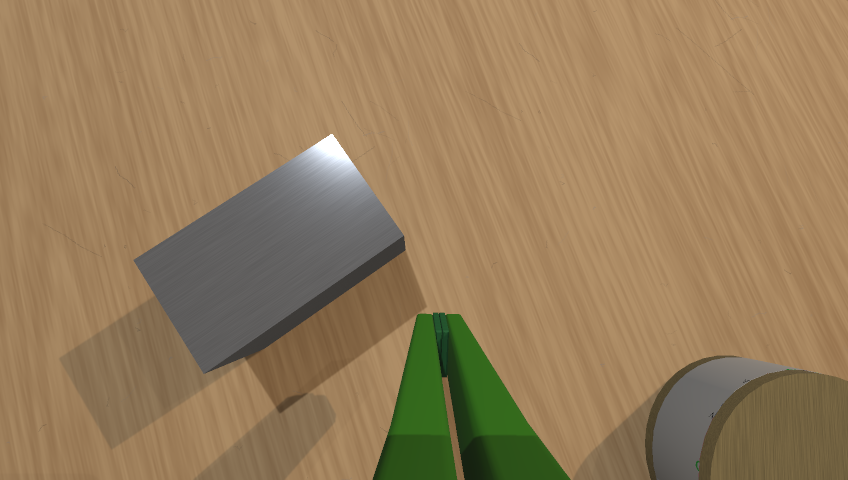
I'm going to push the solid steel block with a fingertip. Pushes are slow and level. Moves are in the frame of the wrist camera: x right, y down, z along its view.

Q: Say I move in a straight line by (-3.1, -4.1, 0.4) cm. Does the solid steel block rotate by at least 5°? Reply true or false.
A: true
